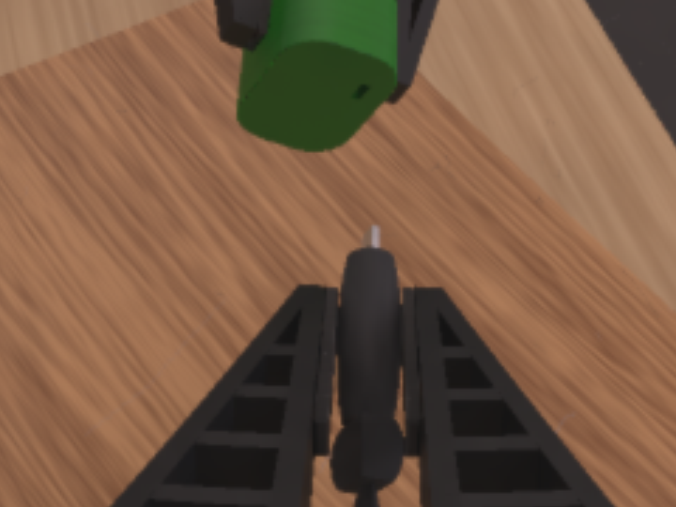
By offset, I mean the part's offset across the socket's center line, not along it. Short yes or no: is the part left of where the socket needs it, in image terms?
No
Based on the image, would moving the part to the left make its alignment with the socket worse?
No
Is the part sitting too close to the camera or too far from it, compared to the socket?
Too far
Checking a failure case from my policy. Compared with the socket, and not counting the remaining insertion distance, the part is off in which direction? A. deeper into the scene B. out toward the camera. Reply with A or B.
A
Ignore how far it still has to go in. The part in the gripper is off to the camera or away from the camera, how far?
Away from the camera, 10 mm.
